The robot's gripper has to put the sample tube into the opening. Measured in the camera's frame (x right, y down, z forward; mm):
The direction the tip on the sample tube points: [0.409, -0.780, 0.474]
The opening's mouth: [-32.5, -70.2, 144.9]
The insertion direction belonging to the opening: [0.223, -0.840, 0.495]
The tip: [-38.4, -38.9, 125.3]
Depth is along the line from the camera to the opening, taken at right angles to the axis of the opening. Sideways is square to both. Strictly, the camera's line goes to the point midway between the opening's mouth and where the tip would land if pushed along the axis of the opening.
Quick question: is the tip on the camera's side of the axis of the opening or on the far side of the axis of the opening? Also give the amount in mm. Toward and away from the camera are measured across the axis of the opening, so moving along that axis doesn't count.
camera's side, 2.3 mm

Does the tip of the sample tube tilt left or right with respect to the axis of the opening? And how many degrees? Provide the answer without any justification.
right, 9.7°

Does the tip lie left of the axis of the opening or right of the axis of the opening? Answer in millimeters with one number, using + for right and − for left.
1.5
